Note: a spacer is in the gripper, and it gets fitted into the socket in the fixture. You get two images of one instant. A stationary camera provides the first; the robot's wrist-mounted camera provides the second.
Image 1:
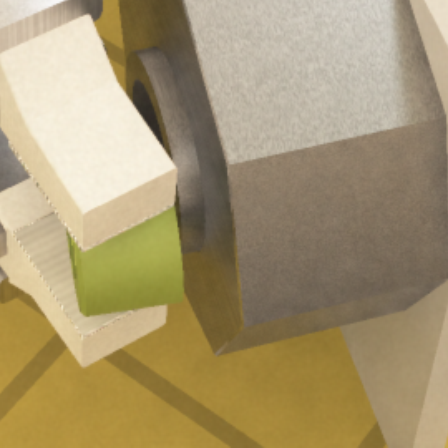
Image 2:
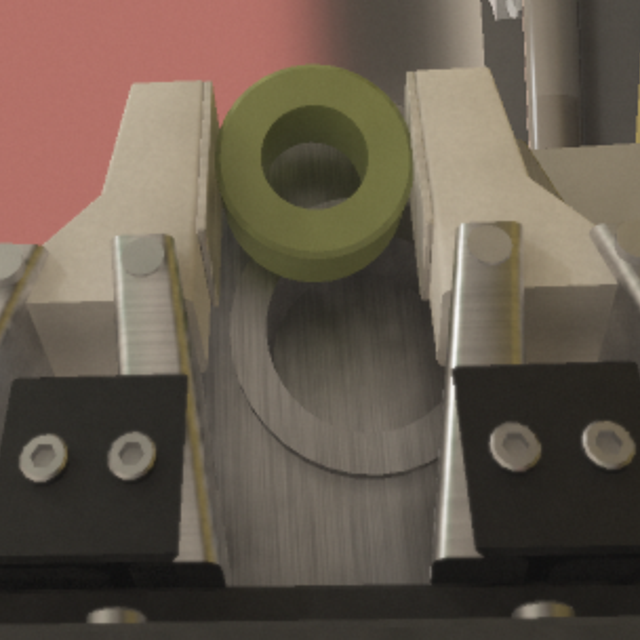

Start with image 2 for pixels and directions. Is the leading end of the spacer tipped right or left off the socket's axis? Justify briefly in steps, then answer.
Leading end at x=312, y=189
10 mm back along its center line: x=313, y=169
If it were straight, that would be at x=311, y=161
The difference has a component of 2.5 px right
At about 8.09 px/mm, that's 2.5 / 8.09 = 0.3 mm
Its back end leans asin(0.3 / 10) = 2° that way, so its leading end points left
So: left

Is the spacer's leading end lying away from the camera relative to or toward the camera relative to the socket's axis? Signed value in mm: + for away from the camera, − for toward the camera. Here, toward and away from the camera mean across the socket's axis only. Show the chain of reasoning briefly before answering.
Image 2: leading end at x=312, y=189, socket at x=365, y=327
Image 1: leading end at x=169, y=224, socket at x=152, y=153
Let g be the gap along the axis, d the offset away from image 2's camera, and s the offset to the right in image 2
s ≈ -7.1 mm
In image 2 it looks 16.3 mm out along the axis: 0.24 g + 0.97 d + 0.1 s = 16.3
In image 1 it looks -0.3 mm out along the axis: 0.99 g - 0.08 d + 0.14 s = -0.3
Solving: g = 2.1 mm, d = 17.0 mm
So: 17.0

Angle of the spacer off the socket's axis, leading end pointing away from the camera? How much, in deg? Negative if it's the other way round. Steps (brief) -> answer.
If it were straight, the spacer would be seen about 20° from end-on
It's seen about 15° from end-on
Its back end leans 20 - 15 = 5° toward the camera, so its leading end points away from the camera
So: 5

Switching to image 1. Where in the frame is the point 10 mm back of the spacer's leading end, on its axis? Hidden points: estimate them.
x=105, y=233

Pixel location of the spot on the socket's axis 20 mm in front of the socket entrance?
x=33, y=179

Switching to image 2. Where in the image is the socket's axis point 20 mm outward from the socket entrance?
x=370, y=282

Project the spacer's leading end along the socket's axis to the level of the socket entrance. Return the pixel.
x=313, y=195

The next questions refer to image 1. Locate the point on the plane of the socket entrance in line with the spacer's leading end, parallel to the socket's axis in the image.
x=183, y=221
